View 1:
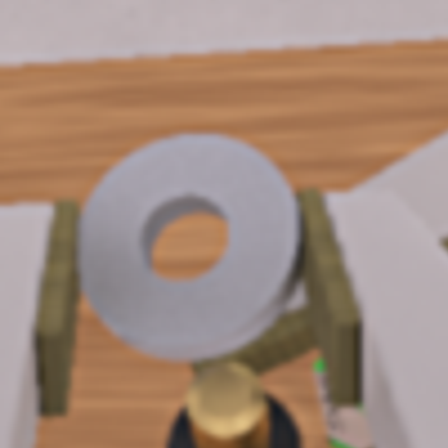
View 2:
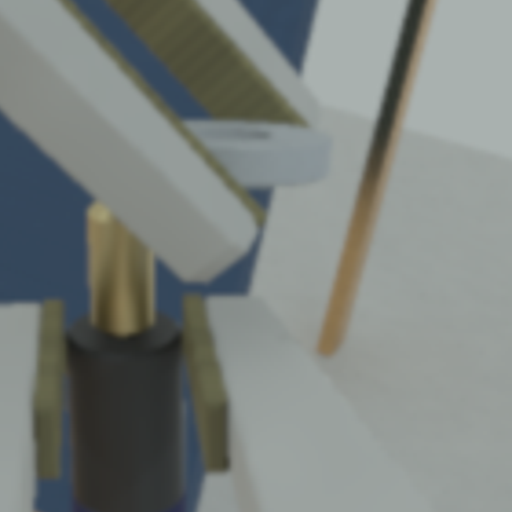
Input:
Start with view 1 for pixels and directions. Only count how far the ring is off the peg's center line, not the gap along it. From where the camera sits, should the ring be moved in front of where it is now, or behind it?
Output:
in front

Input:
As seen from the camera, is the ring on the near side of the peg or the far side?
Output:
far

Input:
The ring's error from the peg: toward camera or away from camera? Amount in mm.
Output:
Away from camera, 13.1 mm.

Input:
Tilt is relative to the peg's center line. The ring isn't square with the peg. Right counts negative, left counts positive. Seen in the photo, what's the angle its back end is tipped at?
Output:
11°
